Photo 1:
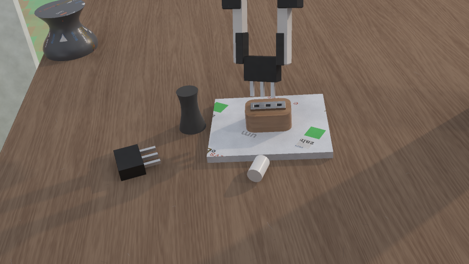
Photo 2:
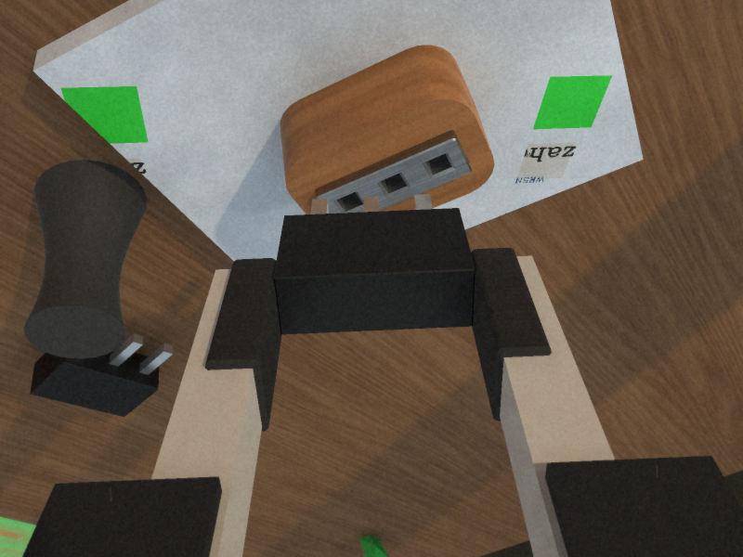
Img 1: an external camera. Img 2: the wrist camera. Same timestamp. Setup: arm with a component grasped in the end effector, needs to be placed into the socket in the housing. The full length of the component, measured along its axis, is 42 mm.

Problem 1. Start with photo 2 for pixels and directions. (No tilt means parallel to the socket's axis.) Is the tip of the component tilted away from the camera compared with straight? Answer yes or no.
yes
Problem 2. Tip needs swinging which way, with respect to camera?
Toward the camera.
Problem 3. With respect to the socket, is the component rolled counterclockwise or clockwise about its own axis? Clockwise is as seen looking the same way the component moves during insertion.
Clockwise
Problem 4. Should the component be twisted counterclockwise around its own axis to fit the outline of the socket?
Yes
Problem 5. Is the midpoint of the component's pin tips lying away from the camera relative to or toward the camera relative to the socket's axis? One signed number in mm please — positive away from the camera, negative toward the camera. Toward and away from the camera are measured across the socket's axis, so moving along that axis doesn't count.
-3.3
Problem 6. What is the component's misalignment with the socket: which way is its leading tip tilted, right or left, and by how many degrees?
Right, 3 degrees
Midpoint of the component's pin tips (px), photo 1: (262, 96)
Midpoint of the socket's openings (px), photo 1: (267, 104)
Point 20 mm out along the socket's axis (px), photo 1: (266, 88)
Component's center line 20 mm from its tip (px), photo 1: (262, 77)
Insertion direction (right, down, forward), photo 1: [0.09, 0.82, 0.57]
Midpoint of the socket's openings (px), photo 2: (394, 185)
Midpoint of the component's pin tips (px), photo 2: (371, 203)
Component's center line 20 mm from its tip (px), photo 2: (373, 245)
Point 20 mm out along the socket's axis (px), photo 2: (408, 247)
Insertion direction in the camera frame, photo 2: [-0.14, -0.79, 0.60]
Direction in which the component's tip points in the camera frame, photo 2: [-0.02, -0.53, 0.85]
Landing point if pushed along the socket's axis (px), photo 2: (367, 181)
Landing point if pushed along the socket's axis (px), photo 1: (262, 102)
